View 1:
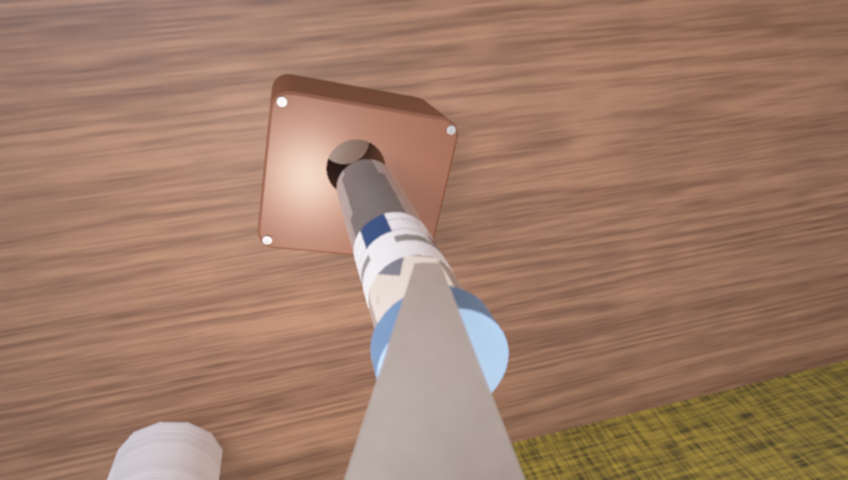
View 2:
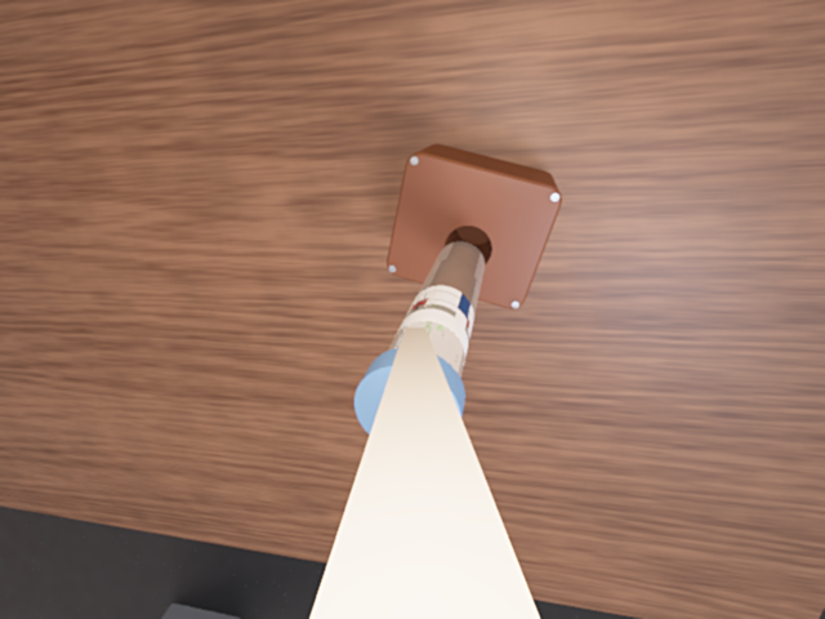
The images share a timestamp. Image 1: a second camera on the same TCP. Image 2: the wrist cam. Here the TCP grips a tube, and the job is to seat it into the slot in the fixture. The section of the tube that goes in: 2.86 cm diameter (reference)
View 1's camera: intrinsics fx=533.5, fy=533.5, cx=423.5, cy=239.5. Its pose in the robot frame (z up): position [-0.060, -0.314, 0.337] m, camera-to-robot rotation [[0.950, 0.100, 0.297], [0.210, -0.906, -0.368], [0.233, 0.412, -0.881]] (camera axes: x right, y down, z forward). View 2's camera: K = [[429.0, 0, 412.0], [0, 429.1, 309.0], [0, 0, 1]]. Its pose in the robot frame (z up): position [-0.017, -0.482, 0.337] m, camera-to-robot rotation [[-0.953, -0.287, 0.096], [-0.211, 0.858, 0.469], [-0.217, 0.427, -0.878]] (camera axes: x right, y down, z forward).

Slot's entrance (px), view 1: [356, 168]
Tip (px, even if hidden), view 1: [366, 187]
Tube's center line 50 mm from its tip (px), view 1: [384, 228]
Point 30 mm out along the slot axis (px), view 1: [363, 186]
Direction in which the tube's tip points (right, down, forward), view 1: [-0.24, -0.41, 0.88]
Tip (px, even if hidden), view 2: [460, 264]
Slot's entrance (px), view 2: [467, 249]
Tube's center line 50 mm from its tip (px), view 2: [448, 298]
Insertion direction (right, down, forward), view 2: [0.22, -0.43, 0.88]
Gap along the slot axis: 31 mm
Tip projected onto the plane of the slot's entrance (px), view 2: [466, 248]
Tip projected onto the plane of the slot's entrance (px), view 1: [358, 168]
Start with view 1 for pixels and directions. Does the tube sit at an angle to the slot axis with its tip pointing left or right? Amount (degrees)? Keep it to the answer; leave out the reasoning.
0°
